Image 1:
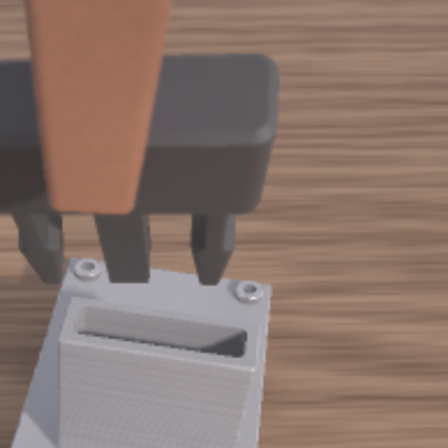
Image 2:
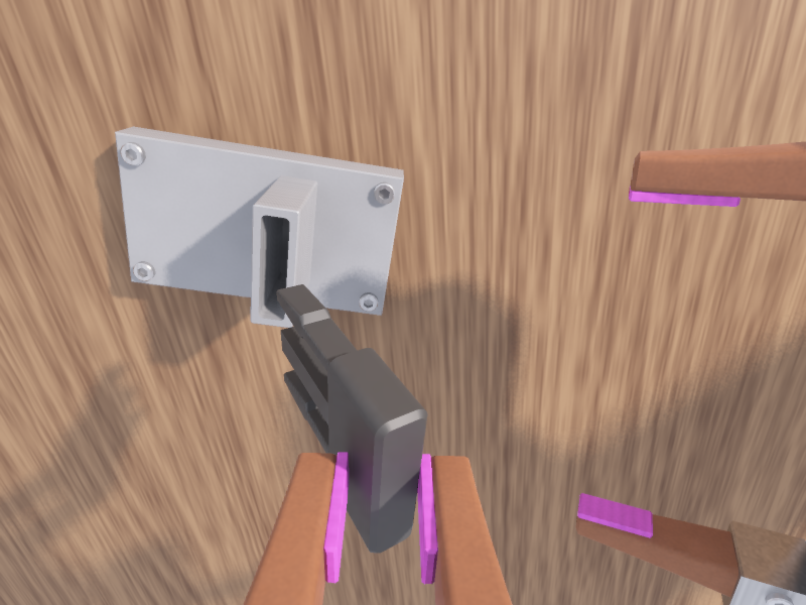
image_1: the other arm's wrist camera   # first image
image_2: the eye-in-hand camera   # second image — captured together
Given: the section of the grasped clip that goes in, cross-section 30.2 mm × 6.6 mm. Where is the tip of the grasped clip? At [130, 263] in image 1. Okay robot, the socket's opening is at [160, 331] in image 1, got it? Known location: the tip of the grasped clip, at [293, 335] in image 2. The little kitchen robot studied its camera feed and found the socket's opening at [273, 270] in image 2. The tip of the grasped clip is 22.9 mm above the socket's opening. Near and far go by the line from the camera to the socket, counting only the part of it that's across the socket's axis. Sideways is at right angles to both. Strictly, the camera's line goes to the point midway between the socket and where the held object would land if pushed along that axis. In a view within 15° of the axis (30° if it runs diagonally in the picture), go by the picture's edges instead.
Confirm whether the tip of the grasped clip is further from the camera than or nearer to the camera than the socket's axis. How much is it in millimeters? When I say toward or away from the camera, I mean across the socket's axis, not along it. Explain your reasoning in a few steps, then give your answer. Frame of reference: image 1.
Image 1: leading end at [130, 263], socket at [160, 331]
Image 2: leading end at [293, 335], socket at [273, 270]
Let g be the gap along the axis, d the offset away from image 1's camera, and s the offset to the right in image 1
s ≈ -6.0 mm
In image 1 it looks 9.7 mm out along the axis: 0.72 g + 0.69 d + 0.02 s = 9.7
In image 2 it looks 11.5 mm across the axis (right is positive): -0.89 d - 0.47 s = 11.5
Solving: g = 23.0 mm, d = -9.8 mm
Answer: nearer, 9.8 mm

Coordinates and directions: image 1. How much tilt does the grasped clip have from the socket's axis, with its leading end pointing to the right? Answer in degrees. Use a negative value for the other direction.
4

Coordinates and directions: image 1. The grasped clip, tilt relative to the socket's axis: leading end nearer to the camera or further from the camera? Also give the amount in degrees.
further, 31°

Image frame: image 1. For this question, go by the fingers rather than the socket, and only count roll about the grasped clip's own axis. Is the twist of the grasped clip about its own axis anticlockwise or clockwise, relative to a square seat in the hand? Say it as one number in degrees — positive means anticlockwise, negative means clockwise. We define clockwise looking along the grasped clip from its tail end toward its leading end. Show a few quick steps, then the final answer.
Across its leading end, its midline runs from [43, 263] to [219, 264]
Square in the fingers, that would run from [43, 265] to [219, 261]
So it's rolled about 2° clockwise
Answer: -2

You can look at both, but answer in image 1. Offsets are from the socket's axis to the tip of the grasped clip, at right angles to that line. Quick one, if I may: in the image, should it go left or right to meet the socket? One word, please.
right

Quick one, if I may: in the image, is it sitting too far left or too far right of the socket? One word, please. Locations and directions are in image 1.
left

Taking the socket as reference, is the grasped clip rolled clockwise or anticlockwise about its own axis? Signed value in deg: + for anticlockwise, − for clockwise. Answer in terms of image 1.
7

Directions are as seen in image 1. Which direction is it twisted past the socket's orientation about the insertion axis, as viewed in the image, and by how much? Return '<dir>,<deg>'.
counterclockwise,7
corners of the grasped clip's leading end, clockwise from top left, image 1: [45, 243], [220, 243], [219, 285], [42, 283]
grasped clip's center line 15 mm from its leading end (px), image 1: [124, 226]
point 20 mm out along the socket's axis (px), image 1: [171, 242]
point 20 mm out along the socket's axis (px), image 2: [254, 304]
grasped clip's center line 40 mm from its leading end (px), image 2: [373, 453]
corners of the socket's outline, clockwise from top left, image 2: [261, 214], [290, 218], [284, 321], [258, 317]
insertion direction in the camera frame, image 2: [-0.01, -0.46, 0.89]
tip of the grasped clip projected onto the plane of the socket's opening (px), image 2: [309, 292]
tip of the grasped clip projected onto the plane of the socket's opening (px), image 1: [122, 366]

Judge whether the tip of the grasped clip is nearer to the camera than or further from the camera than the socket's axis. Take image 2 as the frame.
further

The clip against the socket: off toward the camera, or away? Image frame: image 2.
away
